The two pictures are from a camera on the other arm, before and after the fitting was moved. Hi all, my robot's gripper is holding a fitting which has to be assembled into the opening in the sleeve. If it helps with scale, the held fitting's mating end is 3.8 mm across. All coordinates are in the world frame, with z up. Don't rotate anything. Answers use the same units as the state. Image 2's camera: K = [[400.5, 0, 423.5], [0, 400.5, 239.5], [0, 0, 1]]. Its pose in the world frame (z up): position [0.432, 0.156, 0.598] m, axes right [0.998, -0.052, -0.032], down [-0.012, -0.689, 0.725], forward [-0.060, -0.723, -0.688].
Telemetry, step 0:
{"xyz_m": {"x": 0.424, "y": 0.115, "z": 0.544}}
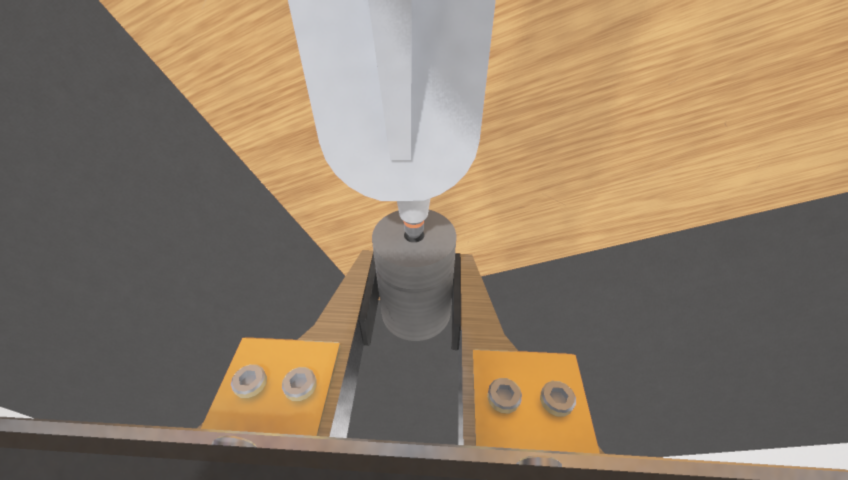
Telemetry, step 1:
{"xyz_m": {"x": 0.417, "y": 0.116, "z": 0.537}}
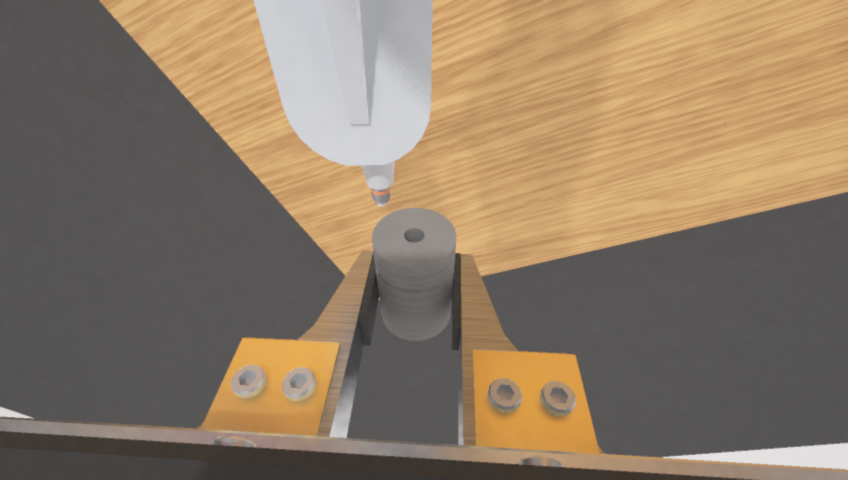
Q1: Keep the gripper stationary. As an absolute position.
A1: {"x": 0.417, "y": 0.116, "z": 0.537}
